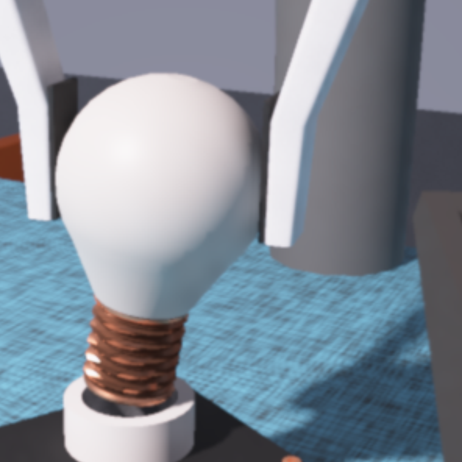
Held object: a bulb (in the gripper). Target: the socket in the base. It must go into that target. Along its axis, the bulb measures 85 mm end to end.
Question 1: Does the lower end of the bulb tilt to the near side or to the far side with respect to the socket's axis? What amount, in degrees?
2° to the far side
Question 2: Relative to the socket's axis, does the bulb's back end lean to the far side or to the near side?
near side
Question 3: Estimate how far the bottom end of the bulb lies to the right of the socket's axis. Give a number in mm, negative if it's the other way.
-0.5
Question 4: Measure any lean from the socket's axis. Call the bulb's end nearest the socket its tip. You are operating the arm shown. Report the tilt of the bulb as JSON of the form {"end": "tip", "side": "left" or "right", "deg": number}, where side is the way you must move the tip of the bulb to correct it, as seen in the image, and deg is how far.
{"end": "tip", "side": "right", "deg": 9}
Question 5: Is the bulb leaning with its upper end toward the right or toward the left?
Its upper end is leaning toward the right.
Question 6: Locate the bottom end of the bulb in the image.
(127, 384)
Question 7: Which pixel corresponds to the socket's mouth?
(129, 395)
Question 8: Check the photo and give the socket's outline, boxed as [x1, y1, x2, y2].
[81, 374, 178, 418]
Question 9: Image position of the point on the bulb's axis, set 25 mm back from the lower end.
(142, 301)
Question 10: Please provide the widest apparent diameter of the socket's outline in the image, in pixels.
97
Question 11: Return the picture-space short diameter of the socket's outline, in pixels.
44
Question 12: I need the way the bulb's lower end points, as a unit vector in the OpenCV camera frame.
[-0.18, 0.92, 0.35]
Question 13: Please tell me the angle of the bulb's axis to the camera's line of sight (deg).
62
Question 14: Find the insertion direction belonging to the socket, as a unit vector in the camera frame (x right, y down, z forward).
[-0.01, 0.94, 0.33]
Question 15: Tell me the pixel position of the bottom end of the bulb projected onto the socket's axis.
(129, 382)
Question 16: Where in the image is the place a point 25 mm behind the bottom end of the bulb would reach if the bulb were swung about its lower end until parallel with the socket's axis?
(127, 299)
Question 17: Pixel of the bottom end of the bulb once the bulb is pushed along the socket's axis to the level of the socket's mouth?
(127, 396)
